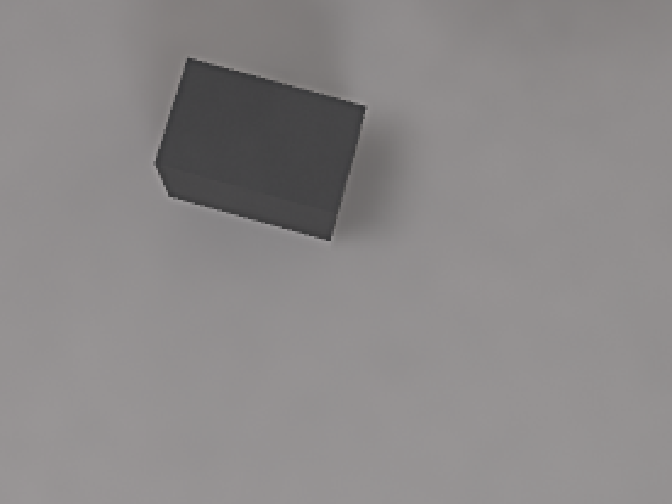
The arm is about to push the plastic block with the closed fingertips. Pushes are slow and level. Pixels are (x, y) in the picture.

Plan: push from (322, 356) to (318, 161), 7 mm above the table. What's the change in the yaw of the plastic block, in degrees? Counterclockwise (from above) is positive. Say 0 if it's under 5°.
61

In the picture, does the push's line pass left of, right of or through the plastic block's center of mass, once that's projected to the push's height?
Right of it

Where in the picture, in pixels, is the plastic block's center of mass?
(262, 153)

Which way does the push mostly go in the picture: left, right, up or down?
up
